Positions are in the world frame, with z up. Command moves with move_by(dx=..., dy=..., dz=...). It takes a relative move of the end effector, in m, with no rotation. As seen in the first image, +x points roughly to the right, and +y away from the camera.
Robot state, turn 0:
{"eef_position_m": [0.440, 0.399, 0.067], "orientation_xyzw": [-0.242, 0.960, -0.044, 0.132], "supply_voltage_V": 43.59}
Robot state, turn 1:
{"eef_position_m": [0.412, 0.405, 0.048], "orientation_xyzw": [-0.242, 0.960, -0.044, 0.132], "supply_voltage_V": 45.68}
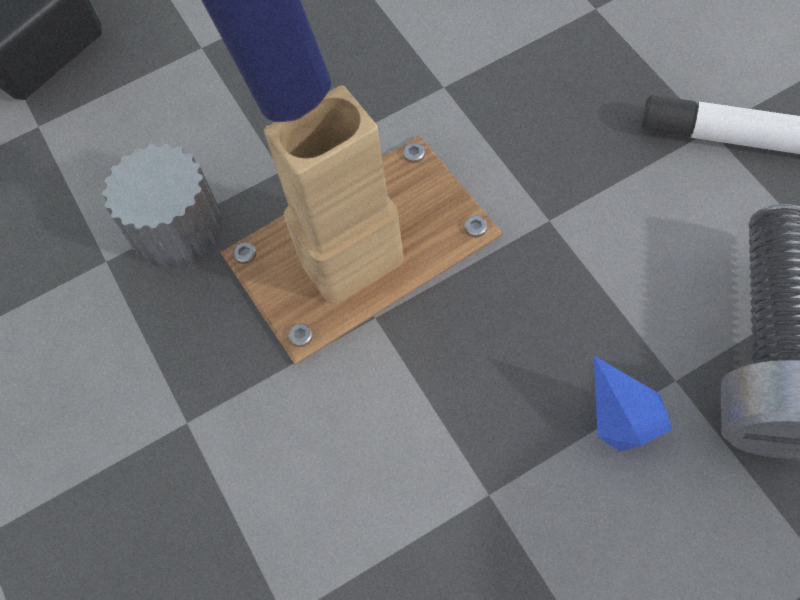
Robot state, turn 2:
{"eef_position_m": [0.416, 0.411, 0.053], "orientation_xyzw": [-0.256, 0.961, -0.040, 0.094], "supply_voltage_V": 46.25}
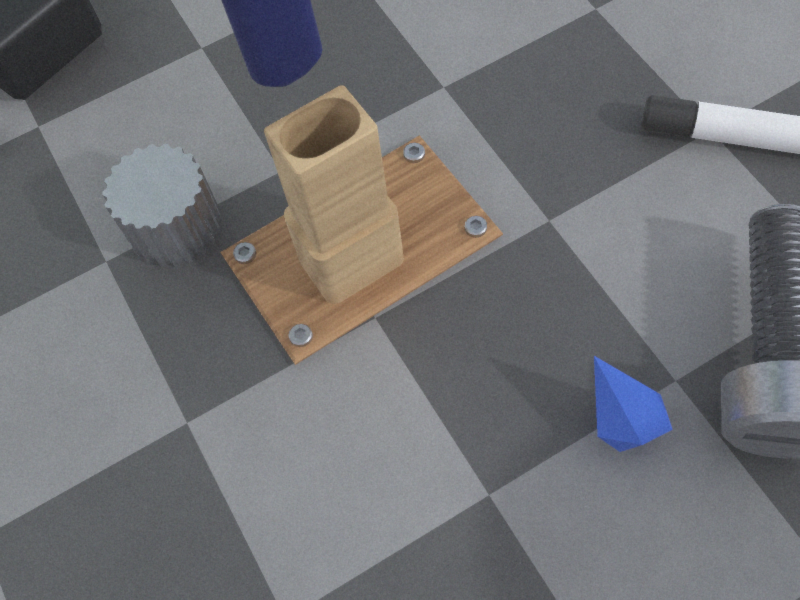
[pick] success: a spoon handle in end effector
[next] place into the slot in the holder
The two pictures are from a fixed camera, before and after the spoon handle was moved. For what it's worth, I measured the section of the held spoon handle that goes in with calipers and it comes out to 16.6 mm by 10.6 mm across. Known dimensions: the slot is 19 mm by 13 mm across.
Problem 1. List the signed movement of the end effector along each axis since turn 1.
[0.004, 0.006, 0.005]
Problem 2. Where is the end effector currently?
[0.416, 0.411, 0.053]
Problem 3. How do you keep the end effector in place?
move_by(dx=0.000, dy=0.000, dz=0.000)
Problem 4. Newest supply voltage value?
46.25 V
